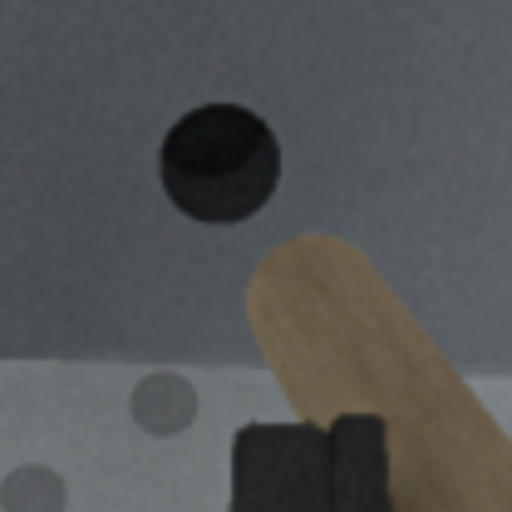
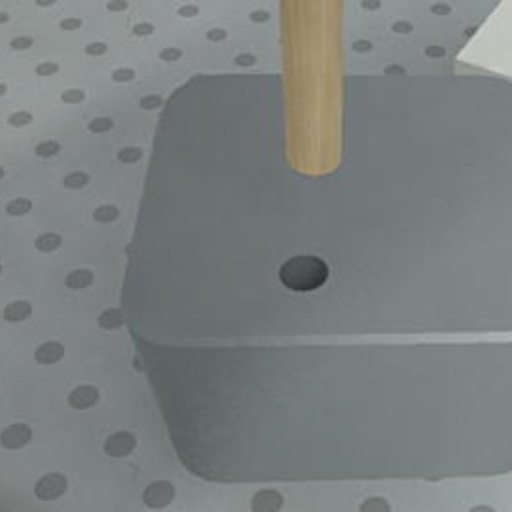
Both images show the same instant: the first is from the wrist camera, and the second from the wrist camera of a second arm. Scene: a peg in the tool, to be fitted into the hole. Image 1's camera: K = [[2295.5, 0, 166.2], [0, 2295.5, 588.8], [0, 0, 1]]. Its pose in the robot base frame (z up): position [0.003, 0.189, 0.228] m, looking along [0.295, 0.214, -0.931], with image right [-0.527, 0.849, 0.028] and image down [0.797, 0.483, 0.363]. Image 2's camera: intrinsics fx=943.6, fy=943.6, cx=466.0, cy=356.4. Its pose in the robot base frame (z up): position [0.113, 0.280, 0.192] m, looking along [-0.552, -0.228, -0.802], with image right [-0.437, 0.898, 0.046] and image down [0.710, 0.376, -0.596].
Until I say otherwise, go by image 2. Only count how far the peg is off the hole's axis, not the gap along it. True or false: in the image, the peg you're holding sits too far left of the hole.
False
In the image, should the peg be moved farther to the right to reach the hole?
No
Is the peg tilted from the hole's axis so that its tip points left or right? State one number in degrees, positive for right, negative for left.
-4
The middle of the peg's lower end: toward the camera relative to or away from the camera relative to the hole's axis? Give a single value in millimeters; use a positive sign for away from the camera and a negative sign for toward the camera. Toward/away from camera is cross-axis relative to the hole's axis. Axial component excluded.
-3
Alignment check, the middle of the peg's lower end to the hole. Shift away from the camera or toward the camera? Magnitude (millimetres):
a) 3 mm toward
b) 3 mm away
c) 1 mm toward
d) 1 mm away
b
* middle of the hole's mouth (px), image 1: [220, 164]
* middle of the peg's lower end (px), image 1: [313, 301]
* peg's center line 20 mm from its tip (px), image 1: [374, 396]
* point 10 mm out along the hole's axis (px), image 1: [227, 193]
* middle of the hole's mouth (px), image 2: [303, 272]
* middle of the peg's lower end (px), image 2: [314, 156]
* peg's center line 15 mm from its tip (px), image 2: [312, 71]
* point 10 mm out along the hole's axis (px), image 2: [298, 232]
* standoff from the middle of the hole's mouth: 28 mm
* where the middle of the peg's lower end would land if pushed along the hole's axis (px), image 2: [328, 283]
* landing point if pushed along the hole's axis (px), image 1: [278, 201]
